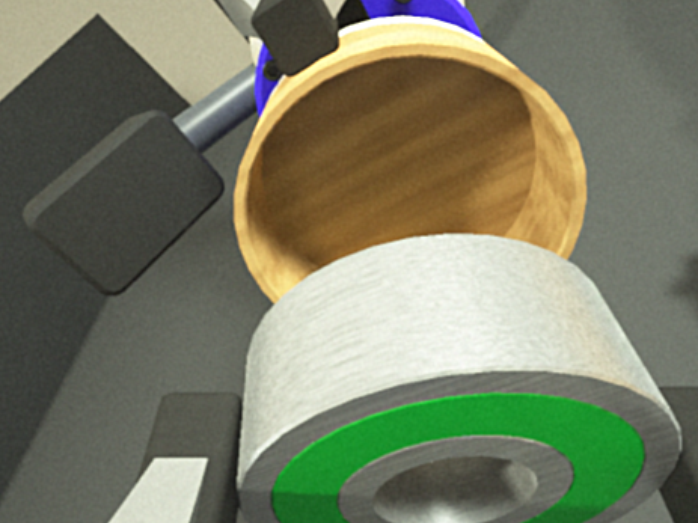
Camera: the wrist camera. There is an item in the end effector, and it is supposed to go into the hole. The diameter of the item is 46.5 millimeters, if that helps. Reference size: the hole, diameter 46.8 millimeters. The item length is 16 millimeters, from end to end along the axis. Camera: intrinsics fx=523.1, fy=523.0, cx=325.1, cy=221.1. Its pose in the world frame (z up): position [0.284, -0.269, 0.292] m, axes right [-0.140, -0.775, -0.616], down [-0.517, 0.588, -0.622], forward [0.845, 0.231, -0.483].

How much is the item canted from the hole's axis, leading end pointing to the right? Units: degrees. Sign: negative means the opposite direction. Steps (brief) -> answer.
Leading end at (424, 367)
10 mm back along its center line: (441, 439)
If it were straight, that would be at (436, 430)
The difference has a component of 3.0 px to the right
At about 8.7 px/mm, that's 3.0 / 8.7 = 0.3 mm
Its tail end leans asin(0.3 / 10) = 2° that way, so its leading end points to the left
So: -2

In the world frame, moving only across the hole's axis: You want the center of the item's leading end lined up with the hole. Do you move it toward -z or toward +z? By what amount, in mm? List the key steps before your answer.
Move to the right ≈ 1.4 mm, along [-0.16, -0.90, -0.41]
Move further from the camera ≈ -13.3 mm, along [-0.08, 0.43, -0.90]
z: 1.4 × -0.41 + -13.3 × -0.9 = 11.4 mm
So: +z, 11.4 mm

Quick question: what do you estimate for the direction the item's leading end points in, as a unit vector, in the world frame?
[0.99, -0.16, 0.05]

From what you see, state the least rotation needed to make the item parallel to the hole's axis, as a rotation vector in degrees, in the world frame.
[2, 11, 3]

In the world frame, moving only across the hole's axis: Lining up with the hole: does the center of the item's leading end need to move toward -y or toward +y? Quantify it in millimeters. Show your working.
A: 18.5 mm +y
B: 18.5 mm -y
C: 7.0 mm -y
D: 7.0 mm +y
Move to the right ≈ 1.4 mm, along [-0.16, -0.90, -0.41]
Move further from the camera ≈ -13.3 mm, along [-0.08, 0.43, -0.90]
y: 1.4 × -0.9 + -13.3 × 0.43 = -7.0 mm
So: C

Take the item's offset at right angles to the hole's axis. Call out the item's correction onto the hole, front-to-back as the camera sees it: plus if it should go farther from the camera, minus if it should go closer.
-13.3 mm

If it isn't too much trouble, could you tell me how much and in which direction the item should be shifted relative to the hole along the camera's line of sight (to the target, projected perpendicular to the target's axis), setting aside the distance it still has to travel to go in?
13.3 mm toward the camera

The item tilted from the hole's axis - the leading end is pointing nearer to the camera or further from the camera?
Nearer

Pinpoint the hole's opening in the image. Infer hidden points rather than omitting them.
(406, 222)

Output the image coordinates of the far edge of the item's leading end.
(440, 449)

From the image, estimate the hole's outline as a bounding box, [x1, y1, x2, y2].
[246, 59, 572, 344]

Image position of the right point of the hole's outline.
(573, 190)

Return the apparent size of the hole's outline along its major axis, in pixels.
329 px

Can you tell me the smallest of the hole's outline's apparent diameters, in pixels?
283 px

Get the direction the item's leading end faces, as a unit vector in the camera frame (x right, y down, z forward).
[-0.05, -0.63, 0.77]

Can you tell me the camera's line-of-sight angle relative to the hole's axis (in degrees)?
30°

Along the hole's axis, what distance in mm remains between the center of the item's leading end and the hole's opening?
15.3 mm

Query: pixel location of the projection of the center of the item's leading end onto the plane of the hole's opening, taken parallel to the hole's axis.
(411, 296)

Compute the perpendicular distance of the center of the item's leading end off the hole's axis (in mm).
13.4 mm
